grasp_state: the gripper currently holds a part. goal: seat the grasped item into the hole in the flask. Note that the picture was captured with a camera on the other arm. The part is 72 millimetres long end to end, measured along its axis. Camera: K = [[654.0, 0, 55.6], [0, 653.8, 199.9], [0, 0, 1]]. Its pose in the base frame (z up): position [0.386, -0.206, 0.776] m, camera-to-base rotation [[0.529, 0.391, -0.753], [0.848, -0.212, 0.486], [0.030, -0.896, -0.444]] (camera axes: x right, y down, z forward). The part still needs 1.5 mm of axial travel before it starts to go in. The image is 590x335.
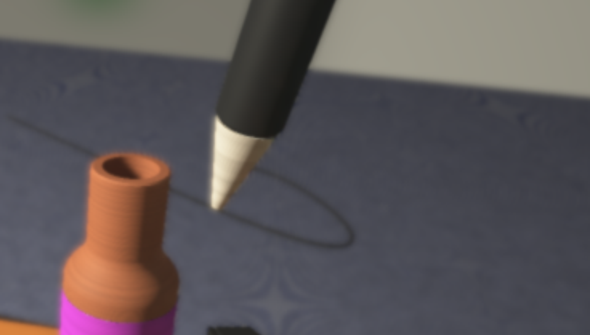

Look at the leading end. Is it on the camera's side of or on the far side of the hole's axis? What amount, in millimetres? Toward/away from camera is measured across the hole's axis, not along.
16 mm to the camera's side
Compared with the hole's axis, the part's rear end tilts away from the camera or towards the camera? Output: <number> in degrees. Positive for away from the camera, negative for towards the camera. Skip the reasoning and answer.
-8
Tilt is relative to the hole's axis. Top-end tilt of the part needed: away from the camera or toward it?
The top end needs tilting 8° away from the camera.
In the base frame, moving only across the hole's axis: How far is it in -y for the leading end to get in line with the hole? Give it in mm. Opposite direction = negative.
+1
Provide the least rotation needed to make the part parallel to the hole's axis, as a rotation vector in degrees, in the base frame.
[1, -11, 0]
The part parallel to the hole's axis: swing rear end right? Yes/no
no
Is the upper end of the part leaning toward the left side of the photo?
No
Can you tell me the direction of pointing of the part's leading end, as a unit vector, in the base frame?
[-0.20, -0.02, -0.98]
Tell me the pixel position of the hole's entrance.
[130, 167]
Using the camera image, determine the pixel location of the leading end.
[217, 206]
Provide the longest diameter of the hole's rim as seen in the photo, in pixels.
58
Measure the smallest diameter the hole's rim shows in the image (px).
23
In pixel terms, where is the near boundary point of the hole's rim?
[127, 178]
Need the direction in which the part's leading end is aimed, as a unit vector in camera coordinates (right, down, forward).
[-0.15, 0.80, 0.58]
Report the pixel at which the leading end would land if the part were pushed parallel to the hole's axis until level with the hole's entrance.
[216, 214]
